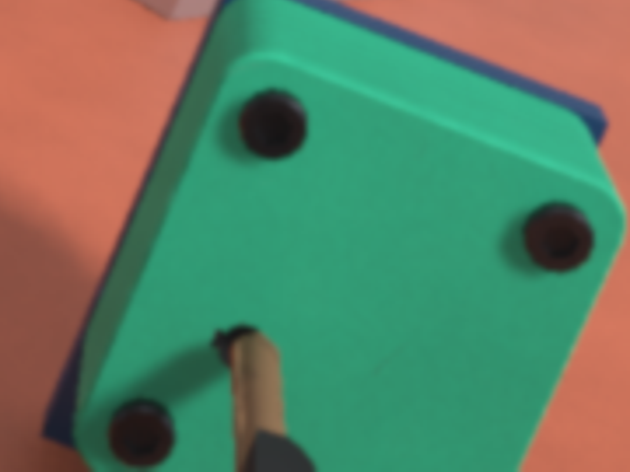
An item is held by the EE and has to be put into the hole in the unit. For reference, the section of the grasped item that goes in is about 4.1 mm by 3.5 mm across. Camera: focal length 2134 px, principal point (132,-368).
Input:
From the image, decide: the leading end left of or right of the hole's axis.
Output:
Right
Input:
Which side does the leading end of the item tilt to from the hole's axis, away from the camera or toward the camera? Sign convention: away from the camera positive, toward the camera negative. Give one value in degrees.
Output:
-13
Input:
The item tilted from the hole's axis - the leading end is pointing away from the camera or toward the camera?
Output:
Toward
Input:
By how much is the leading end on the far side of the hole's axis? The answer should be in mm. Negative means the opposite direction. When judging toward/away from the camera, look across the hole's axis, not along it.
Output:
-1
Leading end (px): (257,340)
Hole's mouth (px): (242,348)
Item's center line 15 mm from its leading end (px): (264,466)
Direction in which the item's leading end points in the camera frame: [0.02, -0.34, 0.94]
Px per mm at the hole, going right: 11.8
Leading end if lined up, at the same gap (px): (242,353)
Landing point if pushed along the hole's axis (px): (257,335)
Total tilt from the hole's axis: 13 degrees
